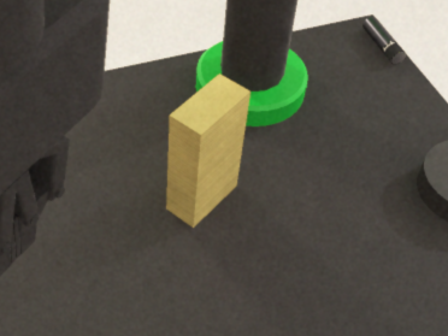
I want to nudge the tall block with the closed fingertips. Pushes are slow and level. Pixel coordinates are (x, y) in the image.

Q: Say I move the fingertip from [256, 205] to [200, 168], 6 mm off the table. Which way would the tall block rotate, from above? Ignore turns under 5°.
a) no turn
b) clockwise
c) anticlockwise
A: c
